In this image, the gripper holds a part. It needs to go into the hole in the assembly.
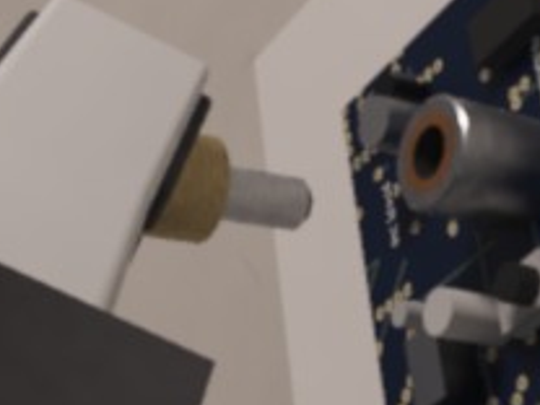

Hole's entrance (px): [429, 152]
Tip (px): [303, 205]
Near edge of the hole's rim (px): [444, 155]
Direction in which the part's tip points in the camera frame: [0.80, 0.17, 0.58]
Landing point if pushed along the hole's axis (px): [392, 224]
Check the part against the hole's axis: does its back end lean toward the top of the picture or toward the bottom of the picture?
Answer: Down
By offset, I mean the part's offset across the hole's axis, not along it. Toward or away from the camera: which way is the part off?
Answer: Away from the camera
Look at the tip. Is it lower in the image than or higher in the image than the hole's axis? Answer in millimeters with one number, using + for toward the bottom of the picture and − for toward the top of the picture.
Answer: +8
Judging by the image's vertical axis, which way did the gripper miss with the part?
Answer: Down
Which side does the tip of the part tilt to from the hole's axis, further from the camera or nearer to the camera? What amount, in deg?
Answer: Nearer, 1 deg
